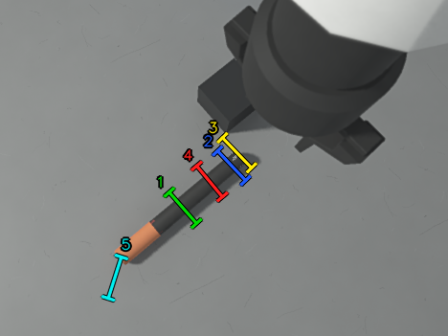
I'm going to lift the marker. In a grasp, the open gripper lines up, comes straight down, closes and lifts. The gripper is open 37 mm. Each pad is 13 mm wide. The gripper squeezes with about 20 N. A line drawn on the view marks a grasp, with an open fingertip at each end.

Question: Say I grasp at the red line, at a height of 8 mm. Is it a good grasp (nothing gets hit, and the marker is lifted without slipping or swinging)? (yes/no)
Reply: yes
